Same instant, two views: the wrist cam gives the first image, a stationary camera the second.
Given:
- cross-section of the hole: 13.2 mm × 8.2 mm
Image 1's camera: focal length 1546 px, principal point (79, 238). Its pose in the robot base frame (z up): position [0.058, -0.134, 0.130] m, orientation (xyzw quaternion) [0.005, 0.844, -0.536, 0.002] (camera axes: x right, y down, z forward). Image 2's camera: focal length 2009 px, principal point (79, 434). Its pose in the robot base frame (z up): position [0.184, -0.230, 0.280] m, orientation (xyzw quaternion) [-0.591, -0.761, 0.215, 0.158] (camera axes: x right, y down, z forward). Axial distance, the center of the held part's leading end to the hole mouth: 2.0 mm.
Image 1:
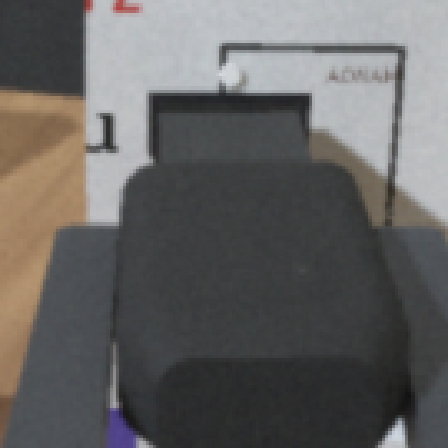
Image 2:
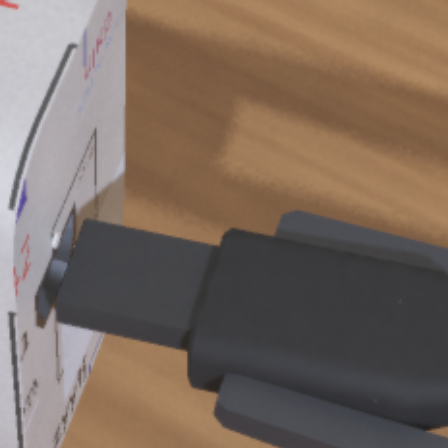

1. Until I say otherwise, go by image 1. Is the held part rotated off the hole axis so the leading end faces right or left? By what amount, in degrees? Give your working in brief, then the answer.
Leading end at (228, 151)
50 mm back along its center line: (268, 409)
If it were straight, that would be at (244, 436)
The difference has a component of 25.6 px right
At about 15.38 px/mm, that's 25.6 / 15.38 = 1.7 mm
Its back end leans asin(1.7 / 50) = 2° that way, so its leading end points left
Final answer: left, 2°
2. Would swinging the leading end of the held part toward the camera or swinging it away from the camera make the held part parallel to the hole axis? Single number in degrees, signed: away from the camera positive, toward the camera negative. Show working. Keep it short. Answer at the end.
If it were straight, the held part would be seen about 22° from end-on
It's seen about 20° from end-on
Its back end leans 22 - 20 = 2° toward the camera, so its leading end points away from the camera
Final answer: -2
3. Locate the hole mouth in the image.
(228, 143)
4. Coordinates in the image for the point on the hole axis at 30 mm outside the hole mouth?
(236, 284)
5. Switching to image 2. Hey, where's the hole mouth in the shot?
(56, 272)
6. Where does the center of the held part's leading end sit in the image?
(71, 277)
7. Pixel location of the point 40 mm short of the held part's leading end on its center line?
(386, 345)
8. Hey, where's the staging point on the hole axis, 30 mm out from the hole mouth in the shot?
(287, 334)
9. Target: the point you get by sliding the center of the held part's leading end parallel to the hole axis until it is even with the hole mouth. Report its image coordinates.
(56, 273)
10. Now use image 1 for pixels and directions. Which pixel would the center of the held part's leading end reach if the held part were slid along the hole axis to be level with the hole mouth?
(227, 143)
